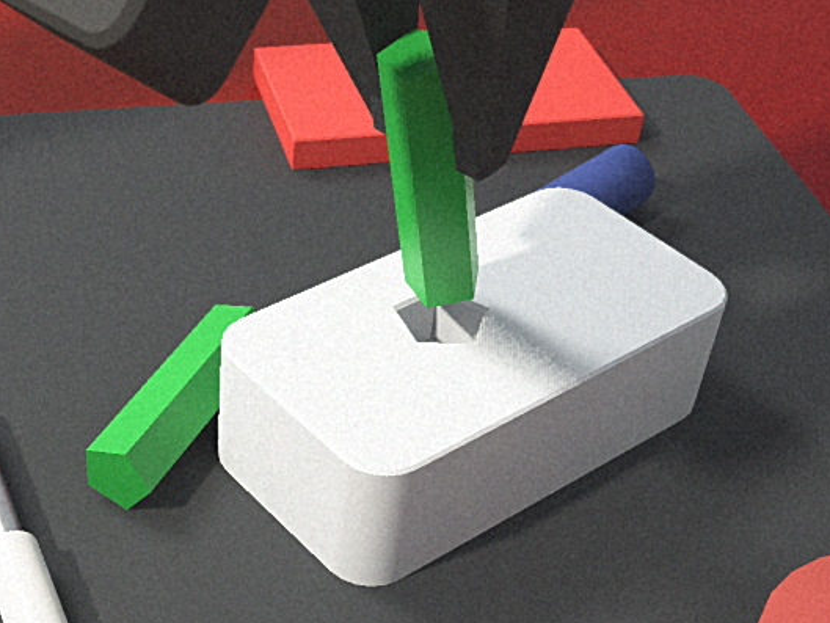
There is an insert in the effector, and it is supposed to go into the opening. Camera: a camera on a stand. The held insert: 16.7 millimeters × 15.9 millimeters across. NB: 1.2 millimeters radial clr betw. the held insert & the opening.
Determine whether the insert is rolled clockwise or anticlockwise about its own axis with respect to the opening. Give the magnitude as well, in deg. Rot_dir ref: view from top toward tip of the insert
Anticlockwise, 5°
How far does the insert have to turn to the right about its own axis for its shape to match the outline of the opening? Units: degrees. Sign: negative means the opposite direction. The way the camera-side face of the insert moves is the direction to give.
-5
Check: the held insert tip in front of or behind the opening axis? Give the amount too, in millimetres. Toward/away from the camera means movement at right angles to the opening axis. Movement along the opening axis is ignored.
Behind, 4.1 mm
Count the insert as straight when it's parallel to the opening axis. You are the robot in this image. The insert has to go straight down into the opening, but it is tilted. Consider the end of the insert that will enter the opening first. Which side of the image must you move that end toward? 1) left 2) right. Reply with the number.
1
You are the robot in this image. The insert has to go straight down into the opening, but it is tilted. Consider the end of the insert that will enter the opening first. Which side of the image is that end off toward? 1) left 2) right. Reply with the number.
2
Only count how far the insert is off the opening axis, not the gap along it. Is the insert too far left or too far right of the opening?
left
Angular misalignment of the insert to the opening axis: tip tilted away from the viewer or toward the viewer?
Away
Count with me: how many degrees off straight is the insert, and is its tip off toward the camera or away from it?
8 degrees, away from the camera.
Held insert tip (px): (444, 282)
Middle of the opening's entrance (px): (442, 317)
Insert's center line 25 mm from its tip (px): (435, 193)
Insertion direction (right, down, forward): [-0.05, 0.73, 0.68]
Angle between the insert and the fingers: 0°
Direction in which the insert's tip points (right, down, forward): [0.16, 0.65, 0.74]
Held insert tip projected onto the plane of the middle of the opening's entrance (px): (440, 305)
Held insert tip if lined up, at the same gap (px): (446, 293)
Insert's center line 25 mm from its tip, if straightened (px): (459, 185)
